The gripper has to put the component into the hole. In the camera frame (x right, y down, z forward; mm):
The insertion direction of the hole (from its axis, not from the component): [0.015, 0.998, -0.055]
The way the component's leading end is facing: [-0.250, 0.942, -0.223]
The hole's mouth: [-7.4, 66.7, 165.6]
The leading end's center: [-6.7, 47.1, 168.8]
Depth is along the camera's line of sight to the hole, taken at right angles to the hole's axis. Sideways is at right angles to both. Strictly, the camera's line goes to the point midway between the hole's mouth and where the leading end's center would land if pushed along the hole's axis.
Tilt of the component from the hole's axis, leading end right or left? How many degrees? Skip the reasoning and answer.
Left, 16 degrees
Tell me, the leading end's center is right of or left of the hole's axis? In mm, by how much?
Right, 1.1 mm
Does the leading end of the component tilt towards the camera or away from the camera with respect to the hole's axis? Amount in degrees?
Towards, 9 degrees
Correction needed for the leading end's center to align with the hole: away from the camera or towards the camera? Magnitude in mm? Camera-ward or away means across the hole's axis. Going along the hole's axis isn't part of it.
Towards, 2.0 mm
